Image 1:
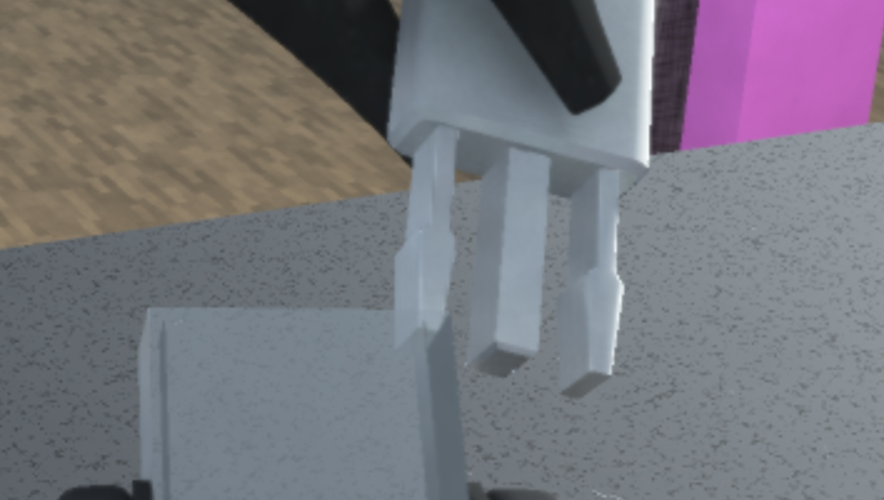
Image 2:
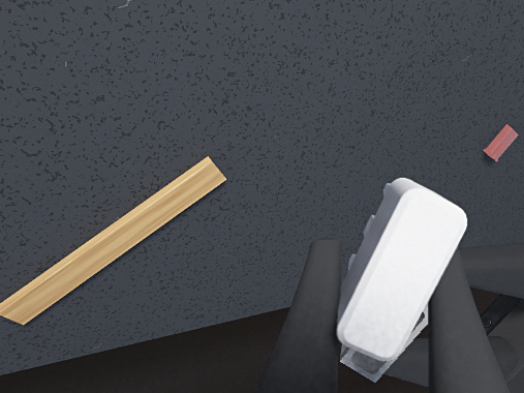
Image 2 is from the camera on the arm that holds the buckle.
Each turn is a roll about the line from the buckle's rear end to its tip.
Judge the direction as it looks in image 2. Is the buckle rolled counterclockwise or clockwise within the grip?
clockwise

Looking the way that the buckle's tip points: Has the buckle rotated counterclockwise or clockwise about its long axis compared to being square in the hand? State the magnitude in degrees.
clockwise, 26 degrees

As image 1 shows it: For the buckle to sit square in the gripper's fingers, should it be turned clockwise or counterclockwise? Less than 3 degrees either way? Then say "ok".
clockwise

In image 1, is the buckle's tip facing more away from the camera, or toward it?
toward

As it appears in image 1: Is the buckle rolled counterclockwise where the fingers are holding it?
yes
